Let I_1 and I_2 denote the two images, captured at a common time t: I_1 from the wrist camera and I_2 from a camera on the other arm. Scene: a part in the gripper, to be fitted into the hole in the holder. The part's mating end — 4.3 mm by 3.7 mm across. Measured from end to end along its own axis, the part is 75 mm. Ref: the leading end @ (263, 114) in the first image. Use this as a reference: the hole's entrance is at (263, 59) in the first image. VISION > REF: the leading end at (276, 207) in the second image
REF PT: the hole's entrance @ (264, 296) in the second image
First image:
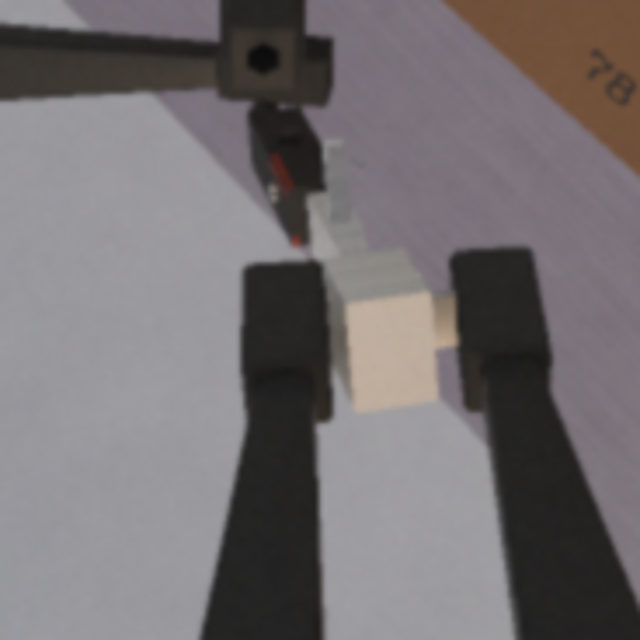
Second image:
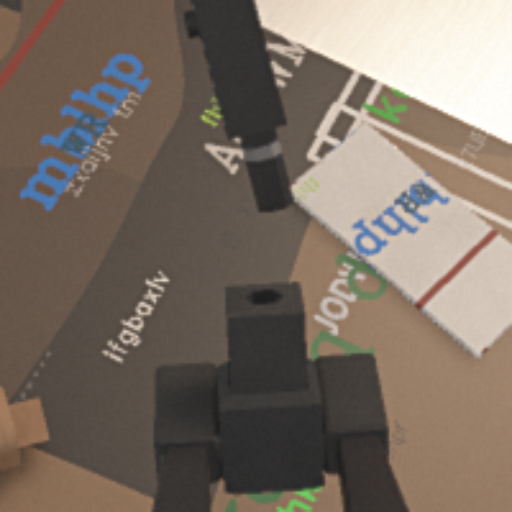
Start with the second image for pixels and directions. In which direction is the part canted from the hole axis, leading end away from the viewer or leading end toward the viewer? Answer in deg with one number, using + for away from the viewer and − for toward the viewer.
-8
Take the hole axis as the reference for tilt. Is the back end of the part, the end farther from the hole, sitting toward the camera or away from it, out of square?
Away from it
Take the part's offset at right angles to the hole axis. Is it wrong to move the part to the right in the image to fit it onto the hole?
Yes
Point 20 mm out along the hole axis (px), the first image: (264, 136)
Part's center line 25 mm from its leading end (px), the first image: (297, 177)
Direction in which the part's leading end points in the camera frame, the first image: [-0.21, -0.34, 0.92]
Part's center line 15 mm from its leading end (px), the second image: (242, 78)
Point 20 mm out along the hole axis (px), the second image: (255, 132)
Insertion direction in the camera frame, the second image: [0.03, 0.90, 0.43]
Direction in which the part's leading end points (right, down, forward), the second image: [0.25, 0.92, 0.29]
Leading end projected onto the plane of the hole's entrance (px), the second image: (280, 296)
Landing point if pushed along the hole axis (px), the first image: (263, 73)
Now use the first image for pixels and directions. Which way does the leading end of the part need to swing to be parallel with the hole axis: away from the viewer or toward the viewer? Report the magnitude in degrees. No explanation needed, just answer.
12 deg toward
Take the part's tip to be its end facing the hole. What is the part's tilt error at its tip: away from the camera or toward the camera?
The tip is off by 12° away from the camera.
